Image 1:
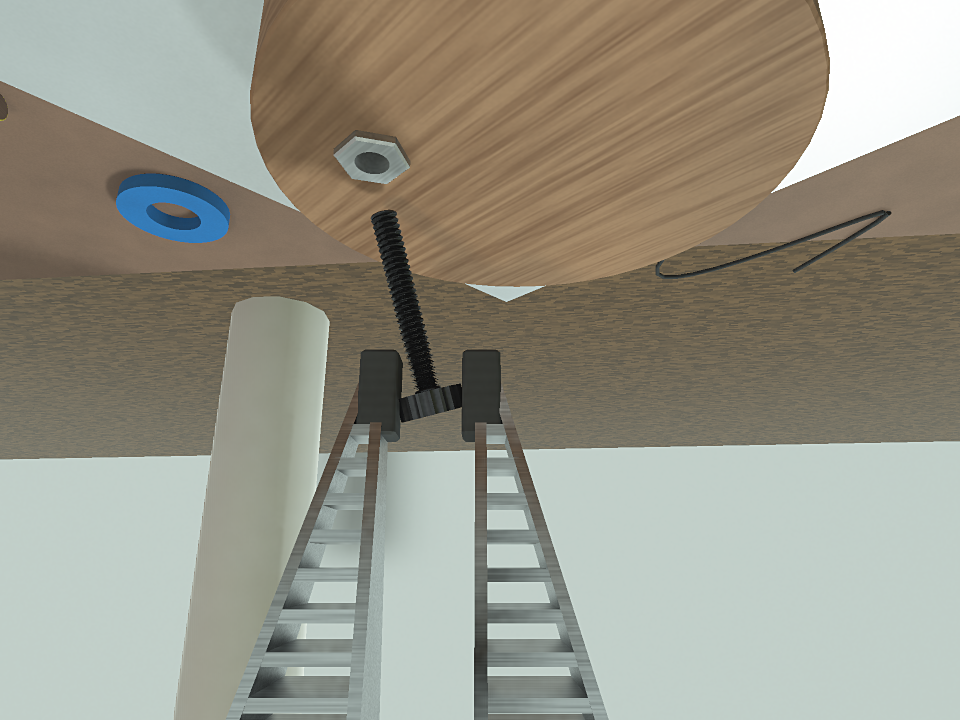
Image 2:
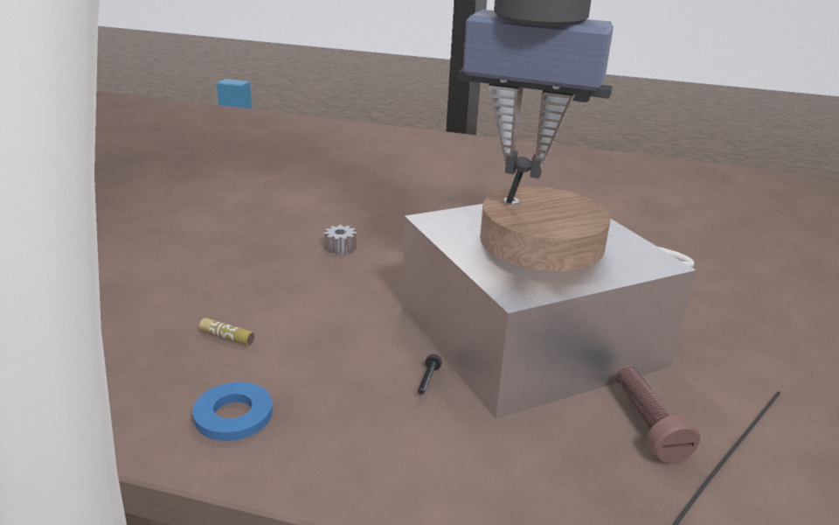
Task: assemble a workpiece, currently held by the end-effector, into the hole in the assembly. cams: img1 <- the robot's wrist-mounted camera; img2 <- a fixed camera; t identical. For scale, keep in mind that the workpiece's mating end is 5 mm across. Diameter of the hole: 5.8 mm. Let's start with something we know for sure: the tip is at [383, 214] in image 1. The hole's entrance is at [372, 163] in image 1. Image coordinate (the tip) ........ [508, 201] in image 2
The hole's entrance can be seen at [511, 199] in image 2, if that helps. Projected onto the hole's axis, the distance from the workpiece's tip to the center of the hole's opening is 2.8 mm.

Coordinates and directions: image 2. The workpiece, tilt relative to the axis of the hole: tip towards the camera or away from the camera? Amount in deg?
Away, 18°
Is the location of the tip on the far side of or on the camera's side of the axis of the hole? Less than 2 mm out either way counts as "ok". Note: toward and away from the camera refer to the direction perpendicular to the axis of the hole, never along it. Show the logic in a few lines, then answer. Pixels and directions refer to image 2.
Image 2: tip at [508, 201], hole at [511, 199]
Image 1: tip at [383, 214], hole at [372, 163]
Let g be the gap along the axis, d the offset away from image 2's camera, and s the offset to the right in image 2
s ≈ -1.7 mm
In image 2 it looks -1.5 mm out along the axis: 0.93 g + 0.38 d = -1.5
In image 1 it looks 8.6 mm out along the axis: 0.8 g - 0.55 d - 0.23 s = 8.6
Solving: g = 2.8 mm, d = -10.8 mm
Final answer: Camera's side
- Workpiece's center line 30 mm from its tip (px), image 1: [423, 373]
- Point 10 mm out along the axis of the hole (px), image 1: [368, 215]
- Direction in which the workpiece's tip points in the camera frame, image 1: [-0.25, -0.97, 0.06]
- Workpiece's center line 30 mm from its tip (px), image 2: [520, 170]
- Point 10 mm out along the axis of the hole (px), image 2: [512, 187]
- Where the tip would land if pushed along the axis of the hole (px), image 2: [508, 205]
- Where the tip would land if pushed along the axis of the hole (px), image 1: [384, 201]
